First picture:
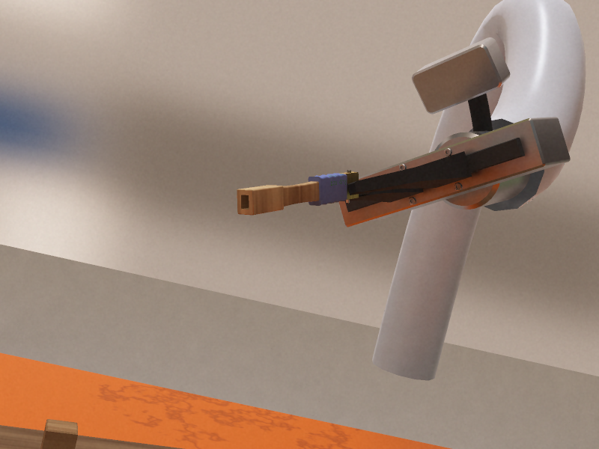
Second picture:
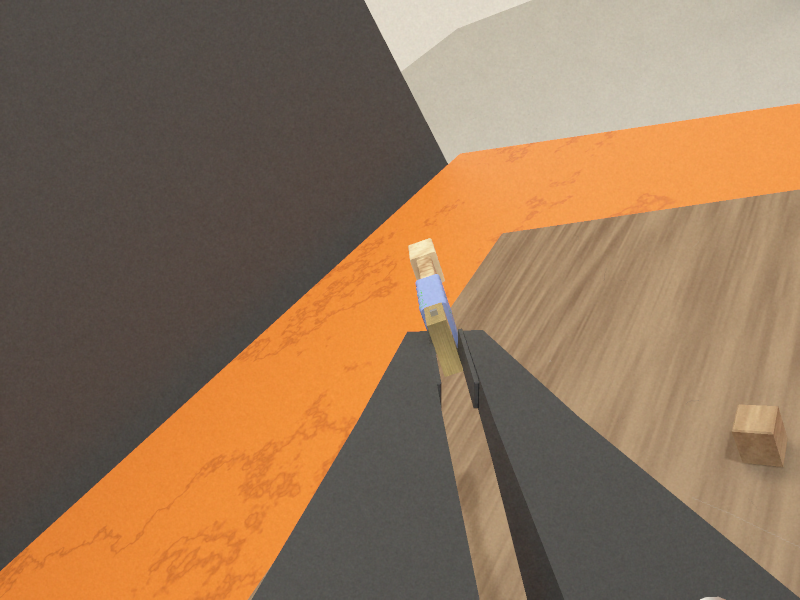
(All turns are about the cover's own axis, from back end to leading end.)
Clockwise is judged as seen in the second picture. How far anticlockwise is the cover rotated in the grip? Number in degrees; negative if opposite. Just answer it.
+18

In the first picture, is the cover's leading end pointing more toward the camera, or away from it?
toward

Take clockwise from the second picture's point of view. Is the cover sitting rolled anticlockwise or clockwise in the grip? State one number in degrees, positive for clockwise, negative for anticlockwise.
-18

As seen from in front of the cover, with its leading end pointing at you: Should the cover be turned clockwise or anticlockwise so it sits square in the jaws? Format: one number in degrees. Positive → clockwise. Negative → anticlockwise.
-18
